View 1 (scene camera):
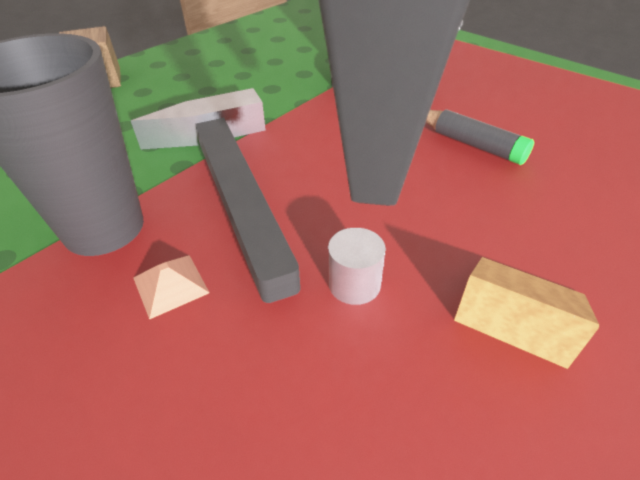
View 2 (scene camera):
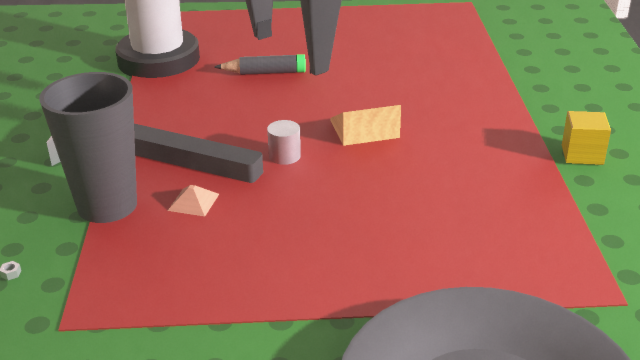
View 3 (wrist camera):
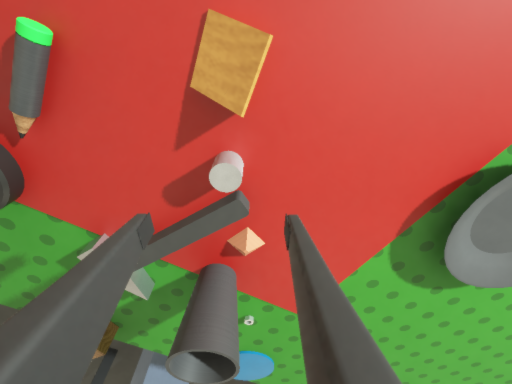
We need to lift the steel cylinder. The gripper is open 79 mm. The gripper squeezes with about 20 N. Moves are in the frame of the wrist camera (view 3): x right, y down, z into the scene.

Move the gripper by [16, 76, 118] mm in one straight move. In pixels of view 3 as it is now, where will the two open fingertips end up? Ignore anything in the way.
[214, 277] and [285, 277]

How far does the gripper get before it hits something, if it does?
About 134 mm

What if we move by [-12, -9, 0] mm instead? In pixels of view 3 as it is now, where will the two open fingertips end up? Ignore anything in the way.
[133, 207] and [265, 208]

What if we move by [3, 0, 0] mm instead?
[158, 221] and [290, 222]
